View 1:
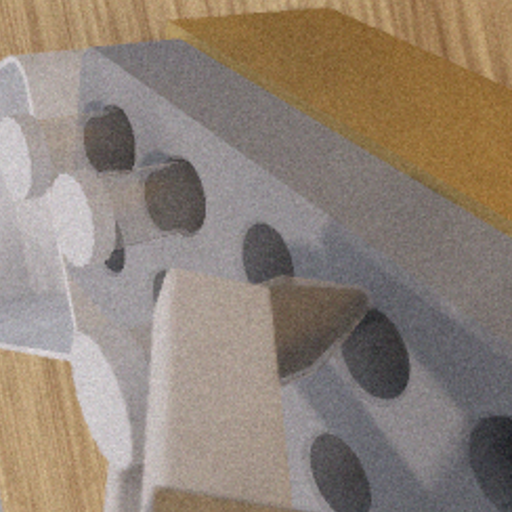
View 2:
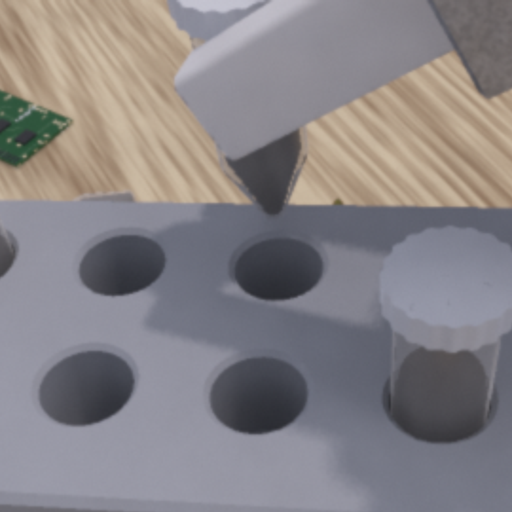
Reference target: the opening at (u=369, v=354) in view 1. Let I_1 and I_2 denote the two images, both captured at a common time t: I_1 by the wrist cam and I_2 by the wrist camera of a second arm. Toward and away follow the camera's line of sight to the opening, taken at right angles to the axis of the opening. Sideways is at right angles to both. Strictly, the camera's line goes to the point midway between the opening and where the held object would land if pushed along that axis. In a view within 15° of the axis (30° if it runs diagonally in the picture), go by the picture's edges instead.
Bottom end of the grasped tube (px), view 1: (364,297)
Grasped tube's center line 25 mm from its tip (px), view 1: (247,343)
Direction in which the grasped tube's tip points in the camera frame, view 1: [0.86, -0.22, 0.47]
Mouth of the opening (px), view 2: (278,264)
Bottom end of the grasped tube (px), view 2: (274,211)
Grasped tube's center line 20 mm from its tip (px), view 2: (259,131)
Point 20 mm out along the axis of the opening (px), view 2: (269,180)
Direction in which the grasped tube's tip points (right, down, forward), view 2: [0.13, 0.50, 0.86]
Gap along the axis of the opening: 2.7 mm
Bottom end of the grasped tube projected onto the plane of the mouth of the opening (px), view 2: (275,222)
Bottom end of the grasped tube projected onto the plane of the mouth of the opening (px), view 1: (375,294)
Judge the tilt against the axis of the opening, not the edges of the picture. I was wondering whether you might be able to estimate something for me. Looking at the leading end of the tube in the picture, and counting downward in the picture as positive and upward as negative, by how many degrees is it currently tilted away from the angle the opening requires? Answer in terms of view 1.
-2°
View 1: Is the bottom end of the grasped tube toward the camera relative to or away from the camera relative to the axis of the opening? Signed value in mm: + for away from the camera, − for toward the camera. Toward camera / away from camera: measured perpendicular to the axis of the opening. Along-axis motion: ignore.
-7.8
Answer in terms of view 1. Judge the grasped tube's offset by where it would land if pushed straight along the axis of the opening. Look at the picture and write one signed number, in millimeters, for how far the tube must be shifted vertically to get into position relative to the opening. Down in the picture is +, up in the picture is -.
+9.4 mm
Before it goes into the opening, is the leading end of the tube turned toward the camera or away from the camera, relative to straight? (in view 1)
toward
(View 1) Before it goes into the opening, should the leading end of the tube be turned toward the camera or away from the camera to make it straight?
away
